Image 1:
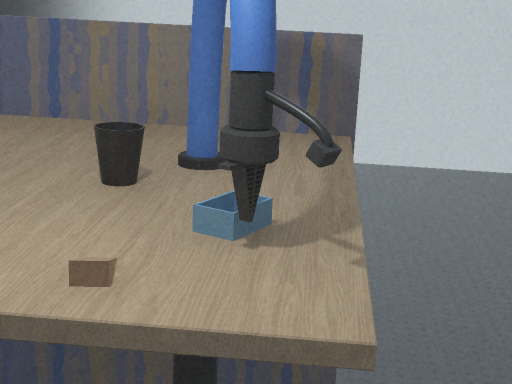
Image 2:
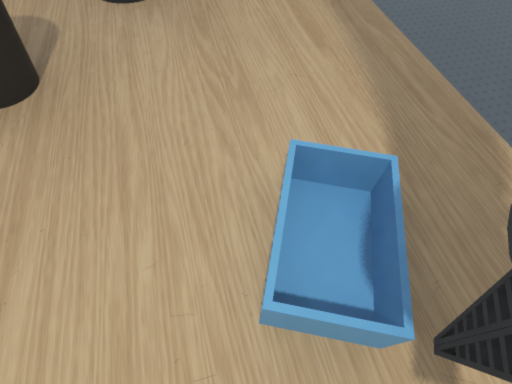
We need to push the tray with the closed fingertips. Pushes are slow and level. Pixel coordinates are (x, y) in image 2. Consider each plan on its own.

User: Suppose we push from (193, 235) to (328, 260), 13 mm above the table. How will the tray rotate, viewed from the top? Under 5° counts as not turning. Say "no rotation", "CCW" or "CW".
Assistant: CCW

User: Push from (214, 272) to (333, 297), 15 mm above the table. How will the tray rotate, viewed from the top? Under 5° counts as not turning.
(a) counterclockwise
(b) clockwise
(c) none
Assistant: a

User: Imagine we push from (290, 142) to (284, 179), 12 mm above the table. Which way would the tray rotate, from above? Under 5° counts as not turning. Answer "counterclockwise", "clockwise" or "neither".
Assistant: counterclockwise

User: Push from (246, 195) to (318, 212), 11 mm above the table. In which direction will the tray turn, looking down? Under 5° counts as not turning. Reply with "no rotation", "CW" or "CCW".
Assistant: CW

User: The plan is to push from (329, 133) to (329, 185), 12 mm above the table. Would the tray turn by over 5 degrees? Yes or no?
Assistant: No

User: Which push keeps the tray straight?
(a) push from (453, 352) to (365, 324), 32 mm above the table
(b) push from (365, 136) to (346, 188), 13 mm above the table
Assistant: (b)
